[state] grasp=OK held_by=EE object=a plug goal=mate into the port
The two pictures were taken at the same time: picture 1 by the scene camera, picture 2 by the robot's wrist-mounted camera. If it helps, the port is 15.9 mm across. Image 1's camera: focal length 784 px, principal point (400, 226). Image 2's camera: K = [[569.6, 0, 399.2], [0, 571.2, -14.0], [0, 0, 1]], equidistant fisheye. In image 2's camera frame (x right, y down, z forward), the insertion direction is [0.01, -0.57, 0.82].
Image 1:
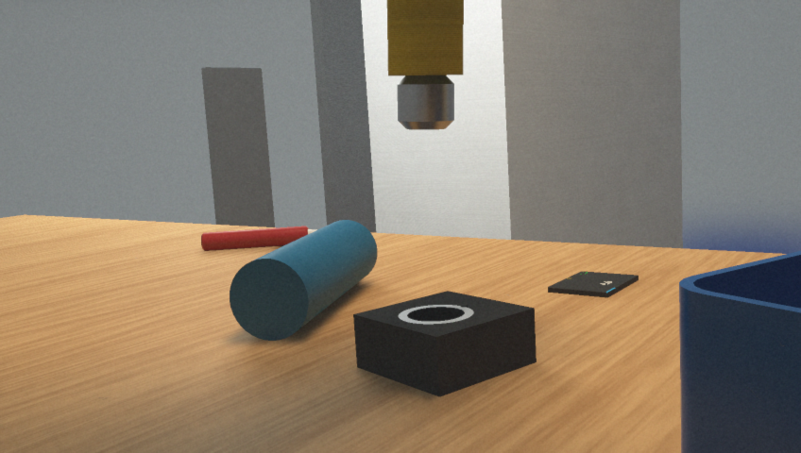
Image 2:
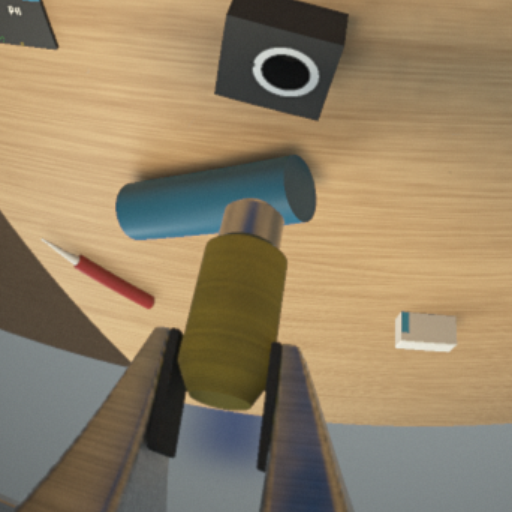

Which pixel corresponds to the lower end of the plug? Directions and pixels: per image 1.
(426, 128)
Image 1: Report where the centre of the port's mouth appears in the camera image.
(435, 314)
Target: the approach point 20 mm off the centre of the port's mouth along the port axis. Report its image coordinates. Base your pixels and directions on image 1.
(431, 242)
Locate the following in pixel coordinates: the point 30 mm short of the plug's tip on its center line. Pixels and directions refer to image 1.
(425, 12)
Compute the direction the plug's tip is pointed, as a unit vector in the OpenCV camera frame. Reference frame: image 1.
[0.01, 0.98, 0.18]
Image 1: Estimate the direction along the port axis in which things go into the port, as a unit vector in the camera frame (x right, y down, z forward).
[0.06, 0.99, 0.14]
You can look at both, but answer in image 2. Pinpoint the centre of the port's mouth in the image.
(285, 72)
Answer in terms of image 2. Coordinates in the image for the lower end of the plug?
(255, 211)
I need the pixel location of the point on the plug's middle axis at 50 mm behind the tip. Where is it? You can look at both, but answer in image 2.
(220, 398)
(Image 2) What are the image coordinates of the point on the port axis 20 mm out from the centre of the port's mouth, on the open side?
(274, 120)
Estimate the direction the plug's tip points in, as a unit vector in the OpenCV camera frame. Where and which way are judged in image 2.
[0.00, -0.52, 0.86]
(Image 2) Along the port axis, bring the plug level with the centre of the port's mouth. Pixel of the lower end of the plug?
(285, 72)
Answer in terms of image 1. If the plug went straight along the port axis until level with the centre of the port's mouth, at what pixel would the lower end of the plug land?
(436, 314)
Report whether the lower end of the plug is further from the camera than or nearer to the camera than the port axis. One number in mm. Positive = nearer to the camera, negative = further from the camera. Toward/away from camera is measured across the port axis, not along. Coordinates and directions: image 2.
0.2
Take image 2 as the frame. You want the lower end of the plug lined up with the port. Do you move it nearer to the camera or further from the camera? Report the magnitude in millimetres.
further, 0.2 mm
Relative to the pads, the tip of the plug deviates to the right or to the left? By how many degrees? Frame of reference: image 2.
left, 1°
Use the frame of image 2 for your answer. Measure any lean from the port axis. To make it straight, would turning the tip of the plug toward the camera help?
Yes
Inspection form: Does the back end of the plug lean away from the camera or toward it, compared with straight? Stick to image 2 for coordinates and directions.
The back end leans 4° toward the camera.
